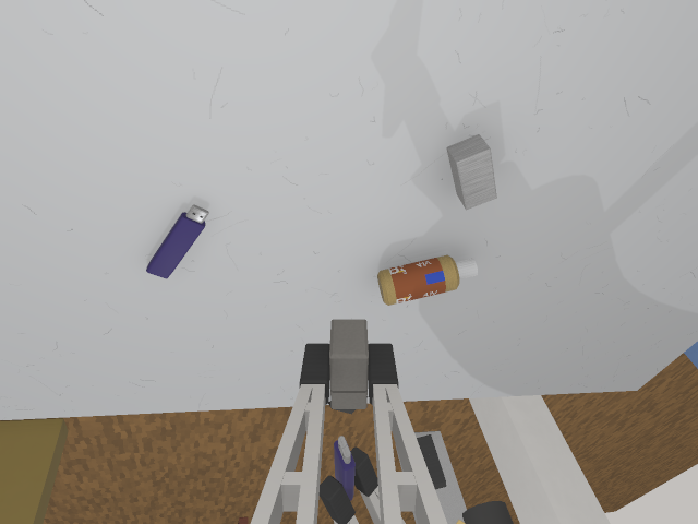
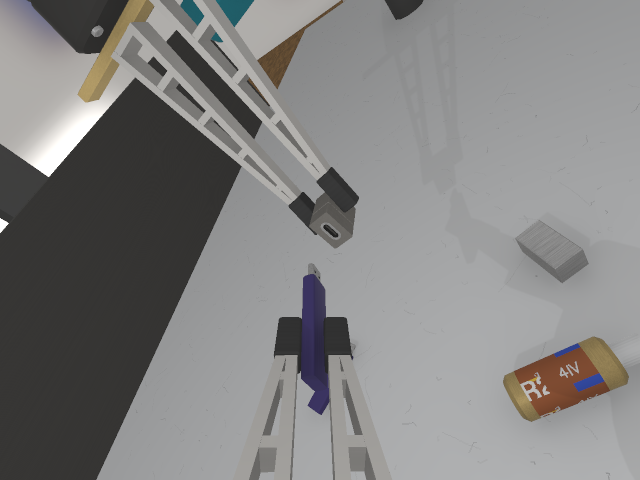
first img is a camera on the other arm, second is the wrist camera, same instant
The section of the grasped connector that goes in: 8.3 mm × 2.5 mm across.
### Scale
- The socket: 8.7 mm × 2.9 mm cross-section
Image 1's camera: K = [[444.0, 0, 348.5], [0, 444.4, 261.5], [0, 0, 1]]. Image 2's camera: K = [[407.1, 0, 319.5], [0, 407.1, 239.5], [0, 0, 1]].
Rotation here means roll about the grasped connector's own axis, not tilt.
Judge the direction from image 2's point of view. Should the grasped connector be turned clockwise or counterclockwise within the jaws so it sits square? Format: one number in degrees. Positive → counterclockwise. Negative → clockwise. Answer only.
-25

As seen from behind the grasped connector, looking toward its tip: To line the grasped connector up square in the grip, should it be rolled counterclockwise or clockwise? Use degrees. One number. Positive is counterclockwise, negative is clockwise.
-25

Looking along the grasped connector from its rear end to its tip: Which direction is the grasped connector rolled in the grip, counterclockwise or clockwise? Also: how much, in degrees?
Counterclockwise, 25°

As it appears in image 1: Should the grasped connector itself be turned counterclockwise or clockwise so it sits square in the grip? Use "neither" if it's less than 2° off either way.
Counterclockwise
